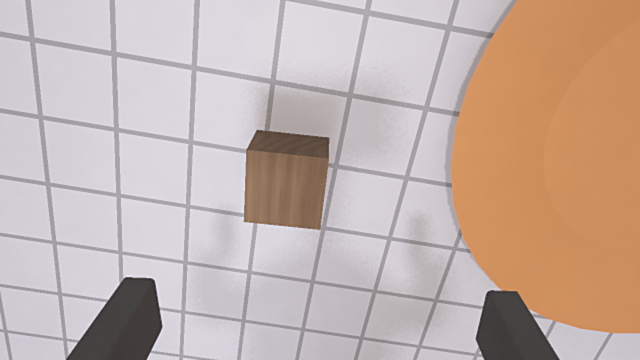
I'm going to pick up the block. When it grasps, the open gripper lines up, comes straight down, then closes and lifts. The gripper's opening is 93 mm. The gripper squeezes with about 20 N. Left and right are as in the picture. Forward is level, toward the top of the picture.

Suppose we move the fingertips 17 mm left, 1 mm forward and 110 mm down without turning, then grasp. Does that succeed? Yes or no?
Yes

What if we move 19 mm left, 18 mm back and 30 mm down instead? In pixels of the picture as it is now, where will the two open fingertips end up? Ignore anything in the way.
(145, 287) and (394, 296)

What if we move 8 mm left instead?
(133, 303) and (453, 315)

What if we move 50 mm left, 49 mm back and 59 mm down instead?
(116, 300) and (314, 307)

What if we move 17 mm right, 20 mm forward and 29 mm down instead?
(234, 198) and (514, 208)
